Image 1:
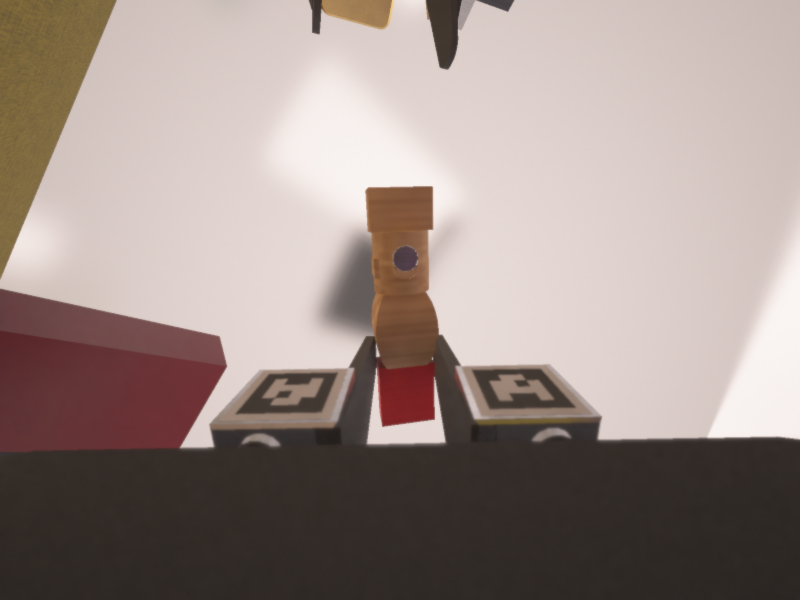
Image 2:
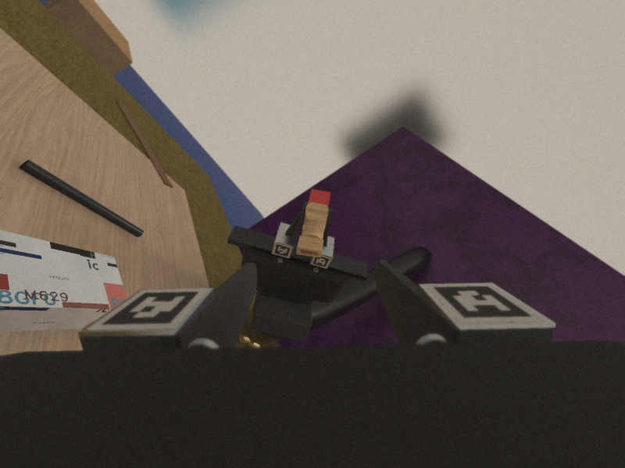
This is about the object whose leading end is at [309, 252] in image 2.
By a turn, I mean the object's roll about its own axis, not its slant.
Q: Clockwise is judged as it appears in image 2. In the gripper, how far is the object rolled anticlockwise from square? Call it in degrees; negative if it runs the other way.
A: +10
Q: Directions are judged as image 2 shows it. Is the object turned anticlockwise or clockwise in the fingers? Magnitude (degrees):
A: anticlockwise, 10°
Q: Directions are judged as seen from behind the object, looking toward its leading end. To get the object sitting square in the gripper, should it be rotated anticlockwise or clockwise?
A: anticlockwise
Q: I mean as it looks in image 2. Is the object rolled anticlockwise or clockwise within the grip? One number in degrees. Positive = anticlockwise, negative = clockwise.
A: +10
